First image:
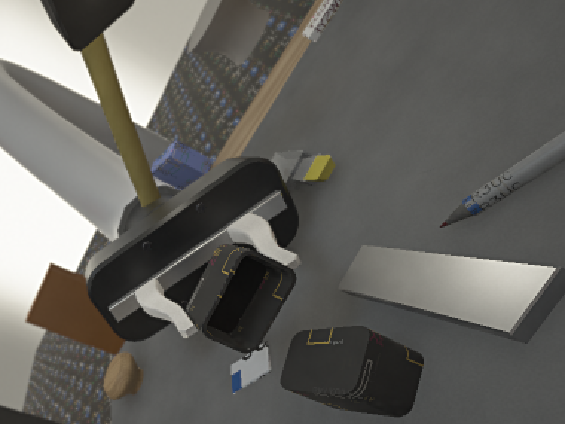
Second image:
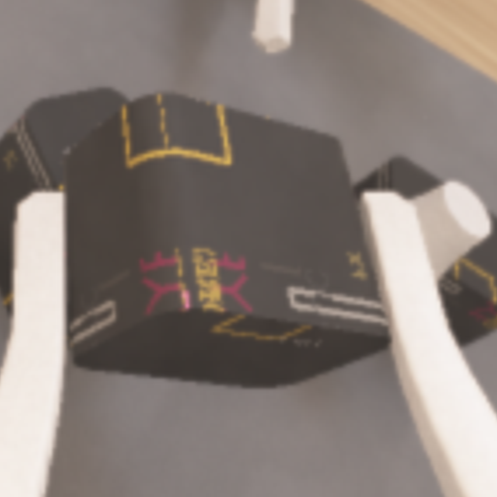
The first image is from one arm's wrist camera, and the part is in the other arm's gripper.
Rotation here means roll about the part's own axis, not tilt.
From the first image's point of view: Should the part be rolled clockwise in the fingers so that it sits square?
yes

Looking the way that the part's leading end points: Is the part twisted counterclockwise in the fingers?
no

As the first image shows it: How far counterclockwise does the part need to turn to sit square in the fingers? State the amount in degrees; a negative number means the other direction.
-31
